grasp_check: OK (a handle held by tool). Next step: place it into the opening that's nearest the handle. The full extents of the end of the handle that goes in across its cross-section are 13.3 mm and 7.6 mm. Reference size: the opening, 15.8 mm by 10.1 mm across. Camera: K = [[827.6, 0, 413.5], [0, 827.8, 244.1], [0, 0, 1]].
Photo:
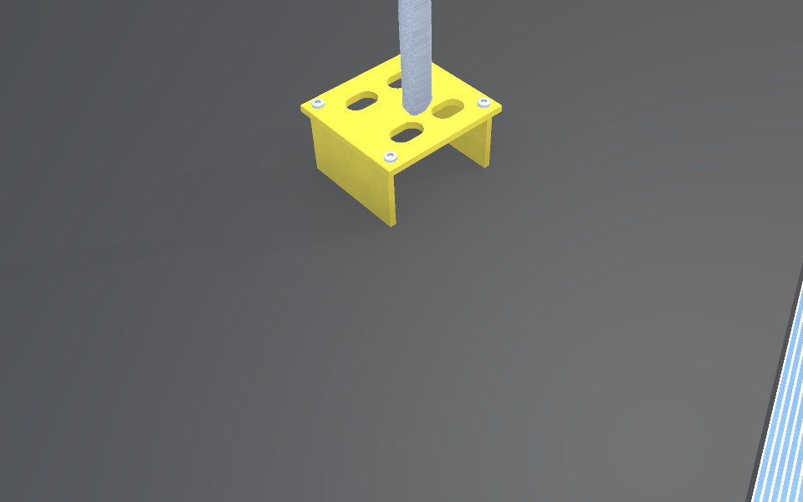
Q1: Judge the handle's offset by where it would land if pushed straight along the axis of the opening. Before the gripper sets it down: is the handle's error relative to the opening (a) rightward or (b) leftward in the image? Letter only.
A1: a
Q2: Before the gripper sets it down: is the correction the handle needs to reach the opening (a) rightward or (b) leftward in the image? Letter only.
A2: b
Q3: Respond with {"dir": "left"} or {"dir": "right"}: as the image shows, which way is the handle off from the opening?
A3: {"dir": "right"}
